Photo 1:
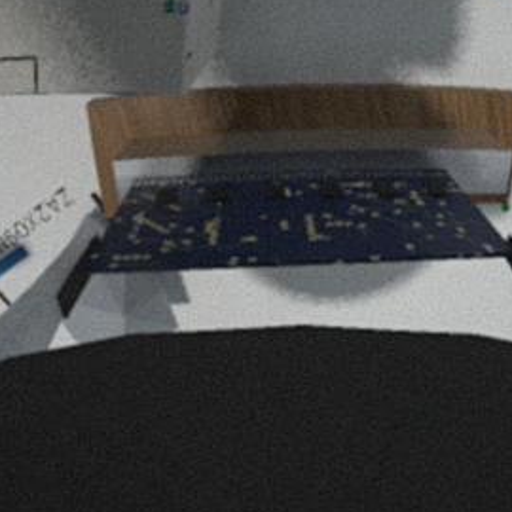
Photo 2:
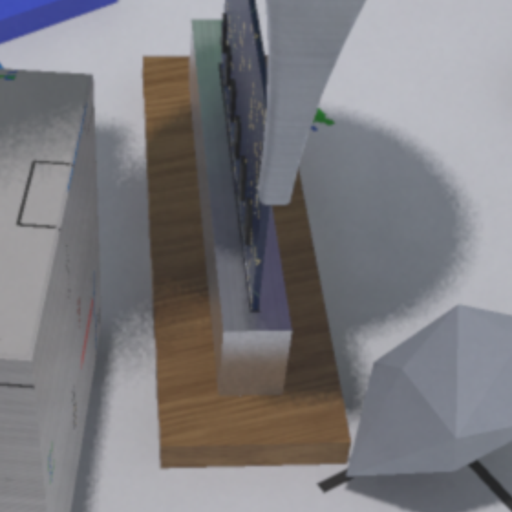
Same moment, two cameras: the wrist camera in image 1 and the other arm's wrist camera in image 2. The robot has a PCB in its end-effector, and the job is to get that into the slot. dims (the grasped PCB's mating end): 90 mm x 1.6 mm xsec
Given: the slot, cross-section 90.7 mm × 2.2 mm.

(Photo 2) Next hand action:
It's lined up and straight, so slide it straight in.
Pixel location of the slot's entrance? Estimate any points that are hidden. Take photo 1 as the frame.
(292, 174)
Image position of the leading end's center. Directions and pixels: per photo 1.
(292, 175)
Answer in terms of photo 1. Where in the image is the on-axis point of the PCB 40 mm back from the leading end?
(302, 244)
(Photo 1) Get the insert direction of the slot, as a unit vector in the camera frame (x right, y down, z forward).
[-0.08, -0.52, 0.85]
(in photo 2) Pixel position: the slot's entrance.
(236, 172)
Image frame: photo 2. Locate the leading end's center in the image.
(237, 172)
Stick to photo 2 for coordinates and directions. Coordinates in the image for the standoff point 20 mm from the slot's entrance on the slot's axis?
(242, 104)
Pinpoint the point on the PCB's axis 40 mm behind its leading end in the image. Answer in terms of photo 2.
(249, 28)
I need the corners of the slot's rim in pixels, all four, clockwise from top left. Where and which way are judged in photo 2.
(218, 66), (226, 66), (259, 306), (248, 306)
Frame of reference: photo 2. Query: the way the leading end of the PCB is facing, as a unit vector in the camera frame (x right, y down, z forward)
[-0.02, 0.70, 0.71]
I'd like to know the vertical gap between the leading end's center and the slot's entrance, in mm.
0.2 mm
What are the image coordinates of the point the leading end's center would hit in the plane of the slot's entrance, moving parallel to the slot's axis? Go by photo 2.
(237, 172)
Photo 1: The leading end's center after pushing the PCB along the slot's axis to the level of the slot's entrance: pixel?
(292, 175)
